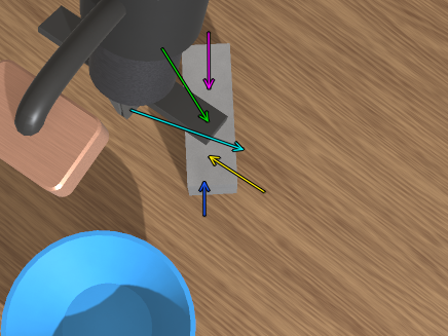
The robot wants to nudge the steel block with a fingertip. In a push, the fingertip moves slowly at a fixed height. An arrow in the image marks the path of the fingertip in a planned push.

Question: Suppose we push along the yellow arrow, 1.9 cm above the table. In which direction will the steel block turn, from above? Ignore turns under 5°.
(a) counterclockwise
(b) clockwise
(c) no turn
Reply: b

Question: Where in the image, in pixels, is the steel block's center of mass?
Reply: [209, 120]

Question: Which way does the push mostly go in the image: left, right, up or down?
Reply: left
